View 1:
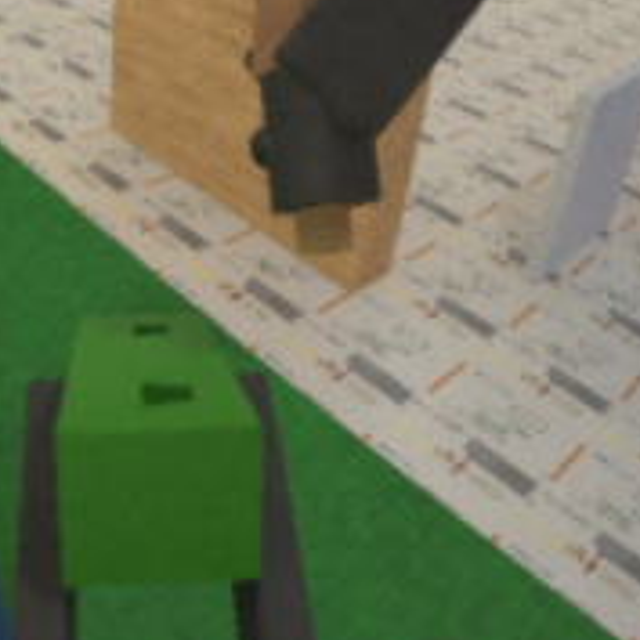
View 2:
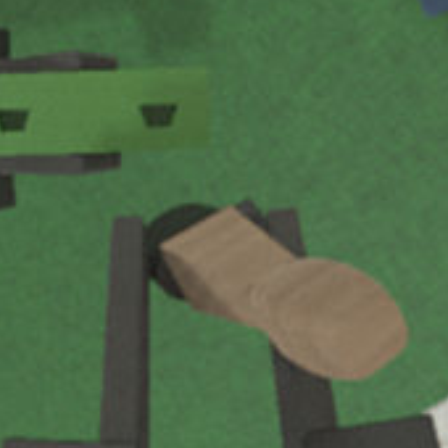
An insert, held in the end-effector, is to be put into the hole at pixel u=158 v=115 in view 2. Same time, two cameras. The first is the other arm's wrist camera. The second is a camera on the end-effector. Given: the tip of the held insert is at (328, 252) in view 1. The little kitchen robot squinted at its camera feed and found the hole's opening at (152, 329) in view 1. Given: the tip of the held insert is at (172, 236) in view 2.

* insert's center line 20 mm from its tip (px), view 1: (316, 119)
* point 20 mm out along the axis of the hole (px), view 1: (148, 190)
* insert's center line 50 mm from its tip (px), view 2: (261, 284)
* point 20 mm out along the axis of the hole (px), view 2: (164, 113)
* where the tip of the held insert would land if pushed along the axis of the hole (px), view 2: (168, 228)
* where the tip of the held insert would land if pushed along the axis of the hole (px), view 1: (329, 319)

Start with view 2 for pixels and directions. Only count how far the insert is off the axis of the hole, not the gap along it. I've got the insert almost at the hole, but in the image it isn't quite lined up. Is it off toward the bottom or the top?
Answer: bottom

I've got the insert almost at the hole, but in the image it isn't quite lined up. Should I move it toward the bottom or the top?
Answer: top

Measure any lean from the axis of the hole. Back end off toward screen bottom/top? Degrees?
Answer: Toward screen top, 2°

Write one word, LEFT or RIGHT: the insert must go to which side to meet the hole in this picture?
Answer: LEFT

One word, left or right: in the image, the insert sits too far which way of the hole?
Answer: right

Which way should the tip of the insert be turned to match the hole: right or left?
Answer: Right

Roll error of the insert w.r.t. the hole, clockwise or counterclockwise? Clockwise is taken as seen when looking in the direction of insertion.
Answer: counterclockwise

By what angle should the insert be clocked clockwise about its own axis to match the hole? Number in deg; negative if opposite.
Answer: 24

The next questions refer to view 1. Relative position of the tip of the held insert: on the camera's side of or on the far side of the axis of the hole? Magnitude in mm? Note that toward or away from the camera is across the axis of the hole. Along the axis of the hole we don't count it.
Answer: far side, 5 mm

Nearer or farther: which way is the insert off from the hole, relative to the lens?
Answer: Farther

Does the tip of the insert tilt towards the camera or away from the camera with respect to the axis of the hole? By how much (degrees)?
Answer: towards, 9°
